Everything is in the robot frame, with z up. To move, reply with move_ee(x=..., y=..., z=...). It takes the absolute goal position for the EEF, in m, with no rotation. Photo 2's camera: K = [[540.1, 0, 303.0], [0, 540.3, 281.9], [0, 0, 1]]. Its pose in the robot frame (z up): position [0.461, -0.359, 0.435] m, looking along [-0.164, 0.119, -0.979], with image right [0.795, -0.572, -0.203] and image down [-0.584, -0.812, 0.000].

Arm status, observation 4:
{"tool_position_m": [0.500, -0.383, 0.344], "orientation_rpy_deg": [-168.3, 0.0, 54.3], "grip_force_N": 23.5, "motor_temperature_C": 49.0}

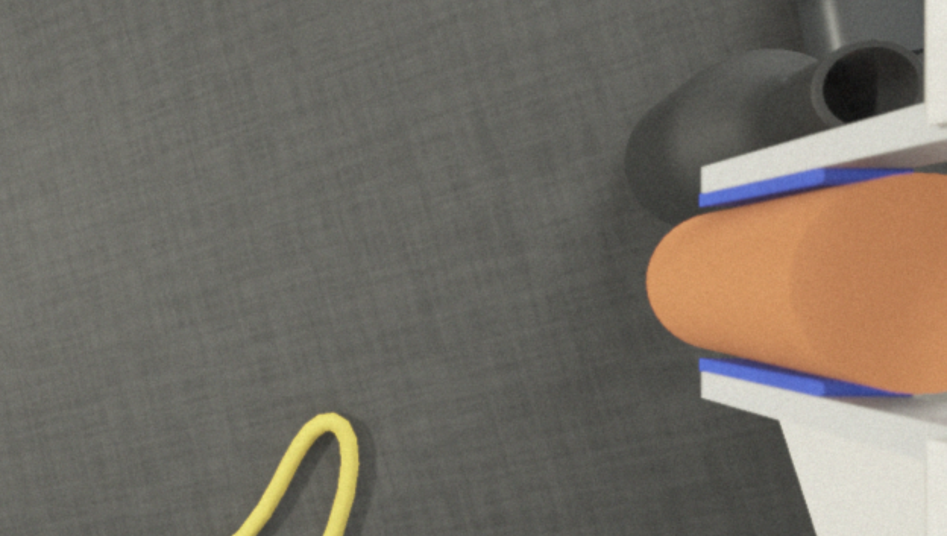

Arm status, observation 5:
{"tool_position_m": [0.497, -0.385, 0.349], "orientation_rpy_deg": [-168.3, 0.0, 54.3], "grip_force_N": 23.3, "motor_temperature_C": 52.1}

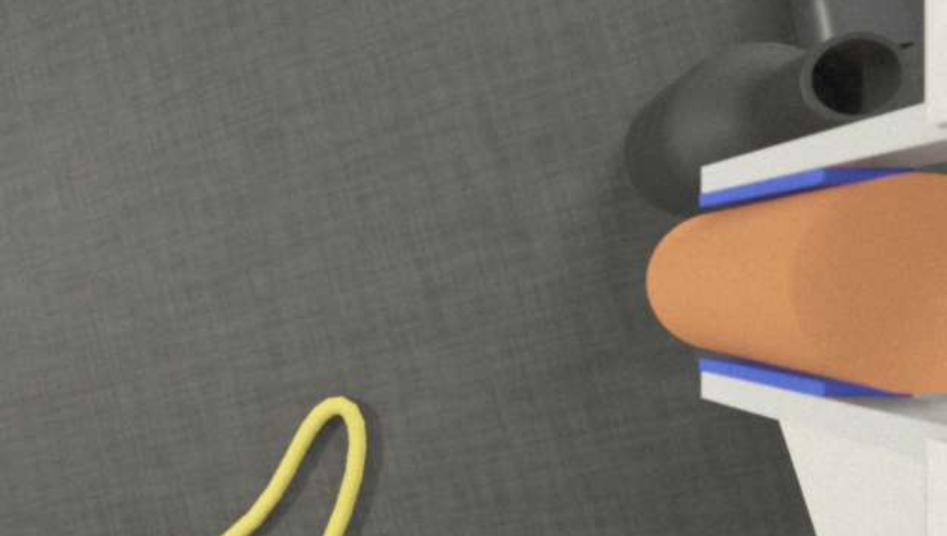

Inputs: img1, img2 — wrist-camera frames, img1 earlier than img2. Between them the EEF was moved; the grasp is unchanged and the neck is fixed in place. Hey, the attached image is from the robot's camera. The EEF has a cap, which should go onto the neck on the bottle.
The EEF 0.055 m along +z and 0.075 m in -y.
move_ee(x=0.497, y=-0.460, z=0.404)
